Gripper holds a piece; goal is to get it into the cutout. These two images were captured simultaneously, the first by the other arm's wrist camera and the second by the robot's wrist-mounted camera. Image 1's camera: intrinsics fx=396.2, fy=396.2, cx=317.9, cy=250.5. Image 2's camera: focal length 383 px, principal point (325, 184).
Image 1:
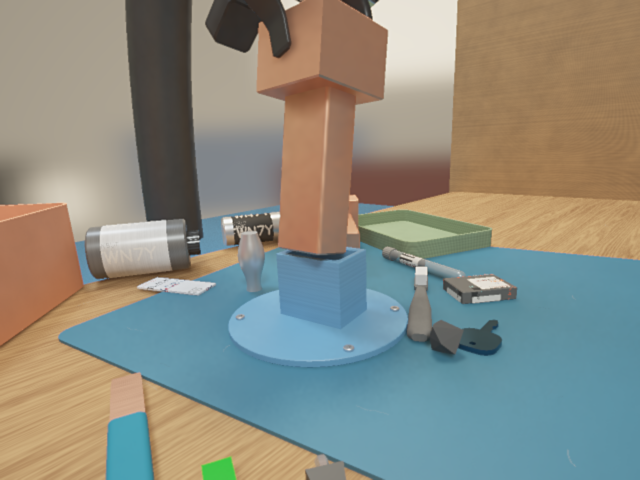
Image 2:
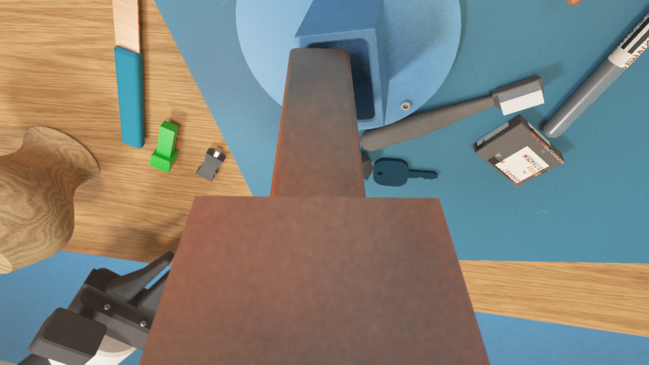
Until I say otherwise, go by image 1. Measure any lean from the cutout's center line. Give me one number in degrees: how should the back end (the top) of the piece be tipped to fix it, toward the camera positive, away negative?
+9°
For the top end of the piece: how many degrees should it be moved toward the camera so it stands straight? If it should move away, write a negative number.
+9°
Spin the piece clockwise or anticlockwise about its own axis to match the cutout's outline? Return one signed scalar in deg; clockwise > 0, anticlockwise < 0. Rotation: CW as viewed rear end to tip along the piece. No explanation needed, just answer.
-12
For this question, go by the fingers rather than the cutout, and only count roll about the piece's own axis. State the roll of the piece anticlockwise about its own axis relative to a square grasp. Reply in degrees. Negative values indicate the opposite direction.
0
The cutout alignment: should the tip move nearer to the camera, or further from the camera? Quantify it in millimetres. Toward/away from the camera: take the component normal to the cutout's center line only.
further, 9 mm
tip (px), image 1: (311, 250)
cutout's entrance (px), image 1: (321, 251)
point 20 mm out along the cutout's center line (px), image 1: (319, 223)
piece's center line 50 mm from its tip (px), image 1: (315, 175)
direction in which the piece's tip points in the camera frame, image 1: [-0.06, 0.99, 0.11]
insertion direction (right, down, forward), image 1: [0.04, 0.96, 0.26]
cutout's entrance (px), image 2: (342, 85)
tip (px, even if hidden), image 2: (319, 89)
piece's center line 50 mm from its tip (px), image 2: (318, 154)
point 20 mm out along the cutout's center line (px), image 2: (336, 108)
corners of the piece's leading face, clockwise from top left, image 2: (292, 49), (346, 50), (342, 123), (295, 122)
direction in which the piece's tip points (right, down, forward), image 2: [-0.01, -0.69, 0.72]
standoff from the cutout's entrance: 3 mm
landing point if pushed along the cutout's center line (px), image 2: (320, 85)
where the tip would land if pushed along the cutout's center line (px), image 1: (311, 255)
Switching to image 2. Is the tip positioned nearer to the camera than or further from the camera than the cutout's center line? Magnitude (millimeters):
further, 4 mm
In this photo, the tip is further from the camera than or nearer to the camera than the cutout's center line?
further
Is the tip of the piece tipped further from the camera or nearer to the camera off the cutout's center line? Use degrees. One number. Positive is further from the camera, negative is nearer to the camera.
5
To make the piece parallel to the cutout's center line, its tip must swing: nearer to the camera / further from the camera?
nearer
